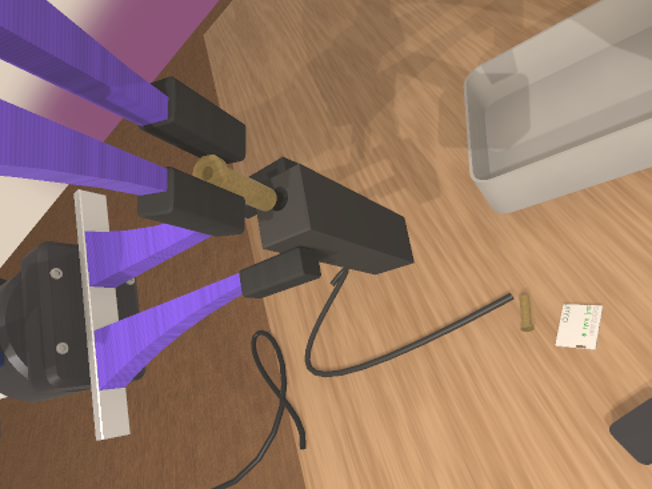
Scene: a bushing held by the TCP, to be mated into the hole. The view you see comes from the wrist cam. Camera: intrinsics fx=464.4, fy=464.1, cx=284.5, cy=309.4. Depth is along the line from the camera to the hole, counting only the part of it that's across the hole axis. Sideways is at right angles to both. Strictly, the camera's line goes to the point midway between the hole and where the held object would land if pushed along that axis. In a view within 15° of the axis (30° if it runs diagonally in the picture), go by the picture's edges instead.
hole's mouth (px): (278, 198)
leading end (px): (266, 199)
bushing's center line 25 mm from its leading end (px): (212, 175)
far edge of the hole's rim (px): (269, 195)
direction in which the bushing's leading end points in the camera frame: [0.48, 0.02, 0.87]
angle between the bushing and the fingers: 0 degrees
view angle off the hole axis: 41 degrees
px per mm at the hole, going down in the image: 3.6

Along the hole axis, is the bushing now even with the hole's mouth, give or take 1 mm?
yes
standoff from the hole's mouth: 0.6 mm
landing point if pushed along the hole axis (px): (267, 200)

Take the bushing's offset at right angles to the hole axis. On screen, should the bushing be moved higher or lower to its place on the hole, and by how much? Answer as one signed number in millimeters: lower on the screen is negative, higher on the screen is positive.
+1.3 mm

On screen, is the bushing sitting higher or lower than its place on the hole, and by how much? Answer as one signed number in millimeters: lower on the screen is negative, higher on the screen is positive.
-1.3 mm

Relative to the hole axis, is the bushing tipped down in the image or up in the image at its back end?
up

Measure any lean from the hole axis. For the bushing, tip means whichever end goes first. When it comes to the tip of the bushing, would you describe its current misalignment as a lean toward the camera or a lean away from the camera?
Away

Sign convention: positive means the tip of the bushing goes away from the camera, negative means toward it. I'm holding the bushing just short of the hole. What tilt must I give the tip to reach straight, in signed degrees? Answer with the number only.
-8

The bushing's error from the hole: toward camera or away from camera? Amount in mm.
Away from camera, 3.5 mm.
